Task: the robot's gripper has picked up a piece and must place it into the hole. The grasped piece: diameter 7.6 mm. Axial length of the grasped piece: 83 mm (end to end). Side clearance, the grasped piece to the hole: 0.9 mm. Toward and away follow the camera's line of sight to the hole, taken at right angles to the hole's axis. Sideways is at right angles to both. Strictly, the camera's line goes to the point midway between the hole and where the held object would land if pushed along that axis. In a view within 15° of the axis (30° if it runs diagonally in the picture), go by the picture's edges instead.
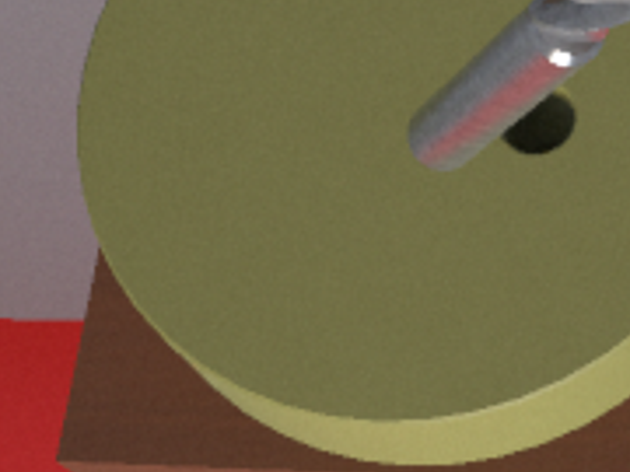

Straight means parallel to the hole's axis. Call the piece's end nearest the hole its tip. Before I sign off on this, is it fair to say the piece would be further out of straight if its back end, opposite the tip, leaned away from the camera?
No
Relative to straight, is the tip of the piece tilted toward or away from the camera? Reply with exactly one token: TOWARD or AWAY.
AWAY
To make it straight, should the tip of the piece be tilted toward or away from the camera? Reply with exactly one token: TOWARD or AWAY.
TOWARD
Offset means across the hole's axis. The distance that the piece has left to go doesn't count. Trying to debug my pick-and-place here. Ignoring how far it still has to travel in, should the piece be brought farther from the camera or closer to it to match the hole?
Farther
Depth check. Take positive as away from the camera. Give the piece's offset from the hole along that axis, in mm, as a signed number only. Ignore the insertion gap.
-13.3
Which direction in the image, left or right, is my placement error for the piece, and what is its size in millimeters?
Left, 11.1 mm
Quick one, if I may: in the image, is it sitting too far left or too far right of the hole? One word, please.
left
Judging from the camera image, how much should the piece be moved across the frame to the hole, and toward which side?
11.1 mm toward the right
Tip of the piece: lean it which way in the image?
Right
